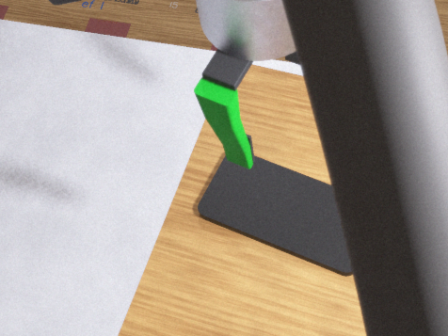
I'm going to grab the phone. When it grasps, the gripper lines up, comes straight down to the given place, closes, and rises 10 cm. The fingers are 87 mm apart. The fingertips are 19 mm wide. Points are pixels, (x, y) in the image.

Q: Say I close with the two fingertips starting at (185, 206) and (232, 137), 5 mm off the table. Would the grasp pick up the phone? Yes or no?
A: No
